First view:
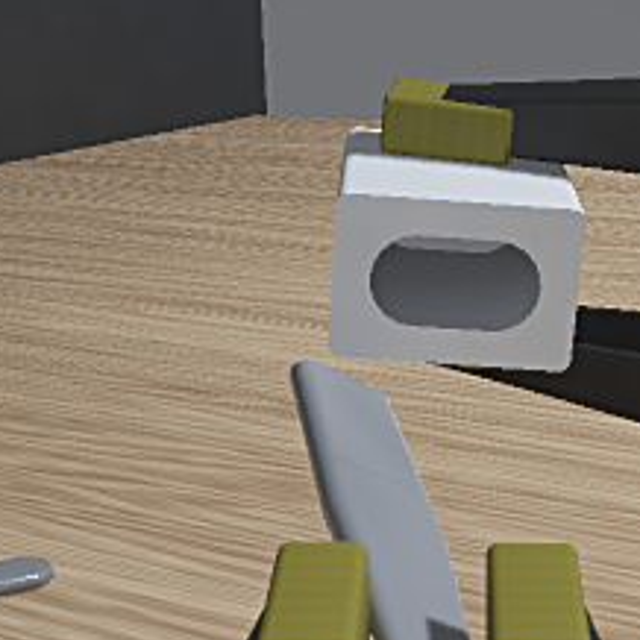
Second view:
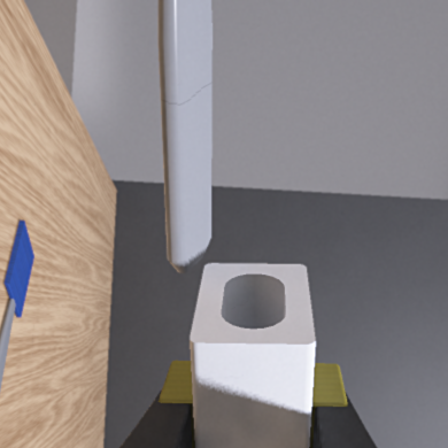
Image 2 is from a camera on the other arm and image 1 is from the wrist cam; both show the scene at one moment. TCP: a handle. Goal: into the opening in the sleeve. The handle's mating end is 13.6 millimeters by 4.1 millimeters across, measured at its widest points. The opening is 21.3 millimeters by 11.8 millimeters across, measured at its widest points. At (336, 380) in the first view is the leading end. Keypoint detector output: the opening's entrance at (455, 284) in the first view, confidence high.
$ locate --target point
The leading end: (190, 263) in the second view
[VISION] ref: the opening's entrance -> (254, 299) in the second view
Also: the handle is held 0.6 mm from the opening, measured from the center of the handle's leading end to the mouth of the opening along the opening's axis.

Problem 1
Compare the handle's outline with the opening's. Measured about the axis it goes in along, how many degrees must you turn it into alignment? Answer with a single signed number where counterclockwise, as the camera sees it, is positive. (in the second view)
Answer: +25 degrees
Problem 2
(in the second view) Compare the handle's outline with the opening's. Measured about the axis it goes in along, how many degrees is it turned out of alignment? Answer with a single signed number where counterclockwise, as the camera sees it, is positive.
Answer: -25 degrees
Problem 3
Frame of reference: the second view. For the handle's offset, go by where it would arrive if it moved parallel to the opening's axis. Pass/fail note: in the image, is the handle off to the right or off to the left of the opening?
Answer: Off to the left
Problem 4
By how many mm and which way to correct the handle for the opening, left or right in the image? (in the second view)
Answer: 12 mm right
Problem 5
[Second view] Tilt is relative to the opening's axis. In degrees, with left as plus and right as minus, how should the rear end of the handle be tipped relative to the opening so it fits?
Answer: +2°
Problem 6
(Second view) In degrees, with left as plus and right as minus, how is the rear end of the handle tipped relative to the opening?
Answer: -2°
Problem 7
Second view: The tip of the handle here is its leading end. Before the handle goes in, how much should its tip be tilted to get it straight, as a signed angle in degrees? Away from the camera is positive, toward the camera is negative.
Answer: -8°
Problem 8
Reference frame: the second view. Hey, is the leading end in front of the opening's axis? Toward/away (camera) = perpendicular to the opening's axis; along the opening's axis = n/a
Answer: no
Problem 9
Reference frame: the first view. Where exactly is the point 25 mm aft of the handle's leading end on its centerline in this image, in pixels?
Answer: (360, 453)
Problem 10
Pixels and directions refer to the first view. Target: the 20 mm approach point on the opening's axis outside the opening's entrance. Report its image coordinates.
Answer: (461, 337)
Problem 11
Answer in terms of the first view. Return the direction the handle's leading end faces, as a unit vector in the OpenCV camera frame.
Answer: [-0.17, -0.30, 0.94]
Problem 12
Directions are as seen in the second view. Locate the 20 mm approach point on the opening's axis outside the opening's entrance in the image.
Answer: (254, 198)
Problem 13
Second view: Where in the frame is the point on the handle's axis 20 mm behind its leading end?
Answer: (188, 175)
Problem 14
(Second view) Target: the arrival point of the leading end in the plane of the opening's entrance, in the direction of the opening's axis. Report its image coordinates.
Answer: (190, 265)
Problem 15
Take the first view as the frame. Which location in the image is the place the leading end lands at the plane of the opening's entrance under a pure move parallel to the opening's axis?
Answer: (336, 378)
